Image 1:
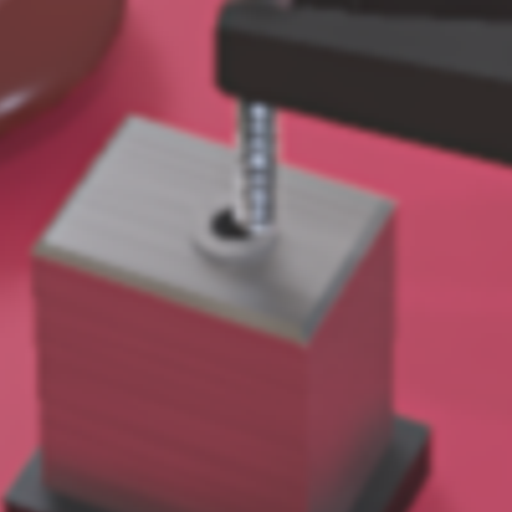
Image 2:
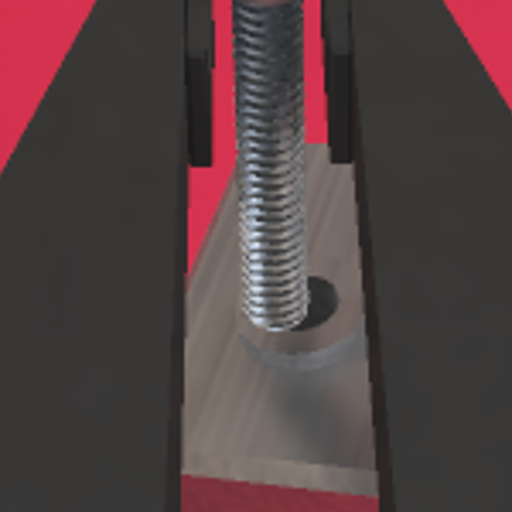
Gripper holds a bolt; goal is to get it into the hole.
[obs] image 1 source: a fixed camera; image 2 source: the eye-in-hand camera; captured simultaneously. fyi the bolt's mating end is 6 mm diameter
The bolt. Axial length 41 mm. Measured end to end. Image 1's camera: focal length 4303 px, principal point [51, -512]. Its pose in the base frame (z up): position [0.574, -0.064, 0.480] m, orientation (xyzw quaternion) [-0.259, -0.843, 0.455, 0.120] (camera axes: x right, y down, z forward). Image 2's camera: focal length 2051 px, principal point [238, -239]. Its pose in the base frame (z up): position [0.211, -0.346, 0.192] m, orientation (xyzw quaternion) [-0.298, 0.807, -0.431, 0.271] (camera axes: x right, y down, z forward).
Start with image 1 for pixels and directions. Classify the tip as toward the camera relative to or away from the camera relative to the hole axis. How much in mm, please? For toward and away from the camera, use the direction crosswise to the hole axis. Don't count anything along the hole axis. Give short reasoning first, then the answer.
Image 1: tip at [256, 220], hole at [233, 224]
Image 2: tip at [274, 309], hole at [302, 303]
Let g be the gap along the axis, d the offset away from image 1's camera, and s the offset to the right in image 1
s ≈ 3.3 mm
In image 1 it looks 0.6 mm out along the axis: 0.72 g + 0.69 d = 0.6
In image 2 it looks -2.5 mm across the axis (right is positive): 1.0 d + 0.01 s = -2.5
Solving: g = 3.3 mm, d = -2.5 mm
Answer: 2.5 mm toward

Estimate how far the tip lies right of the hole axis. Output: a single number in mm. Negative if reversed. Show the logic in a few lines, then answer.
Tip at [256, 220], hole at [233, 224]
Gap along the axis ≈ 3.2 mm
Pushed straight in, it lands at [257, 237]
Its miss has a component of 23.5 px right
Scale that way ≈ 7.21 px/mm
Offset = 23.5 / 7.21 = 3.3 mm
Answer: 3.3

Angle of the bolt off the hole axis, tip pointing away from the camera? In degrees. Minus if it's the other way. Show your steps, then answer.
If it were straight, the bolt would be seen about 46° from end-on
It's seen about 55° from end-on
Its upper end leans 55 - 46 = 9° away from the camera, so its tip points toward the camera
Answer: -9
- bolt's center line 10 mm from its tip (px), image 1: [256, 159]
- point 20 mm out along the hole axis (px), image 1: [231, 117]
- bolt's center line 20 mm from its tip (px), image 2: [270, 128]
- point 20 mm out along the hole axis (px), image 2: [263, 132]
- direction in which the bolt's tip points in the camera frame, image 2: [0.03, 0.88, 0.48]
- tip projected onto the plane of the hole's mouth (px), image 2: [281, 335]
